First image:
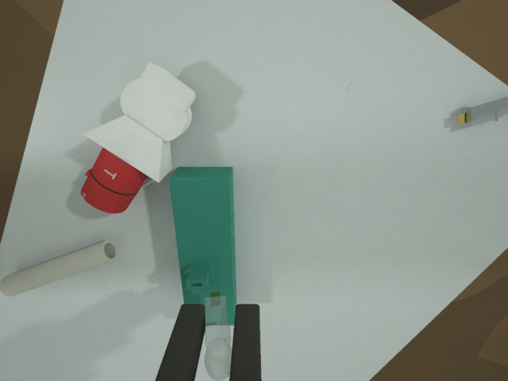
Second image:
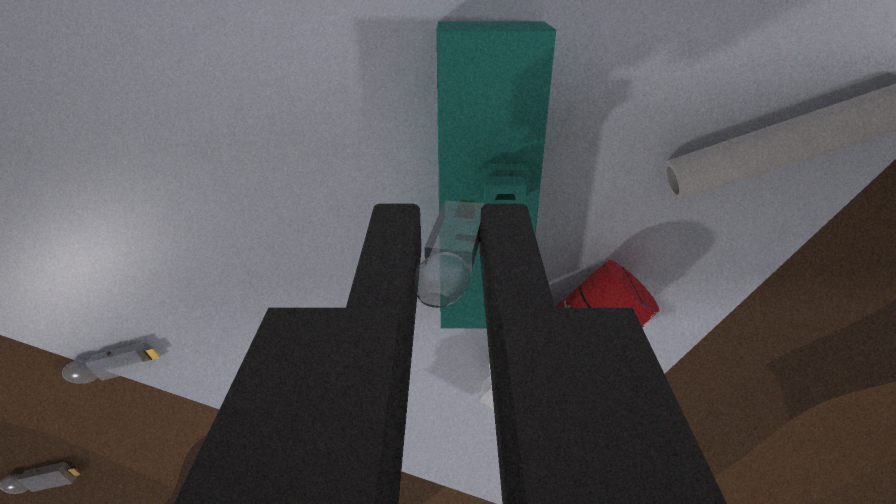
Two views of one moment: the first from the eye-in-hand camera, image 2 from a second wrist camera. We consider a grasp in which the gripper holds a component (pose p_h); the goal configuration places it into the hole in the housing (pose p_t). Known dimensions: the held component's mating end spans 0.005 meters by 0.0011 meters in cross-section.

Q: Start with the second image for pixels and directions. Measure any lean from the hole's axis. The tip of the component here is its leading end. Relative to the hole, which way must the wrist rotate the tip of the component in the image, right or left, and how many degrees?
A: Left, 10 degrees
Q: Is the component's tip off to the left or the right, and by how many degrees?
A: The right, 10°
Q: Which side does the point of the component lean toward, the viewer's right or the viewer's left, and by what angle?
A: The viewer's right, 10°
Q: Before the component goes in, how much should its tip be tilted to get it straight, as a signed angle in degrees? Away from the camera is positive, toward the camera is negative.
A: -2°
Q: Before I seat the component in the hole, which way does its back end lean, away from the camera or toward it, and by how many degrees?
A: Toward the camera, by 2 degrees.
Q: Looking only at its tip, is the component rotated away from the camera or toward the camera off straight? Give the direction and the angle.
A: Away from the camera, 2°
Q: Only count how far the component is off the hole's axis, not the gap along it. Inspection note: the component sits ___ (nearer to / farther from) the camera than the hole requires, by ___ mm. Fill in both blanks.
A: Nearer to, 3 mm
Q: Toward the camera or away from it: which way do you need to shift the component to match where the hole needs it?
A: Away
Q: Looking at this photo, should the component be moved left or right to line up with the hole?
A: It should be moved right.
